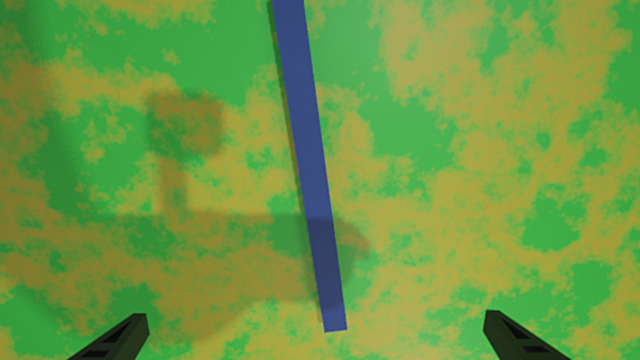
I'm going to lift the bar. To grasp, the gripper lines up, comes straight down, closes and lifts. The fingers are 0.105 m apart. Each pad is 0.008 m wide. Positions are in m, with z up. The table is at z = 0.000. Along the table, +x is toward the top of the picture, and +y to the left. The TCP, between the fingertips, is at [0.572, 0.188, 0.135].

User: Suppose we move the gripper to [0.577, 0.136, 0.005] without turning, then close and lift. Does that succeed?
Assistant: No.

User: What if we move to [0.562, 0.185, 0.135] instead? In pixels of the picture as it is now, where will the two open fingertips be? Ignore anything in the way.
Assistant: [163, 351] and [489, 347]

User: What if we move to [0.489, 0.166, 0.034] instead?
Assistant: [269, 323] and [431, 322]

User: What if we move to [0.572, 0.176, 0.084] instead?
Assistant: [225, 245] and [460, 243]

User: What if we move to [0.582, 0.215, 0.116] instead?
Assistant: [89, 264] and [388, 262]
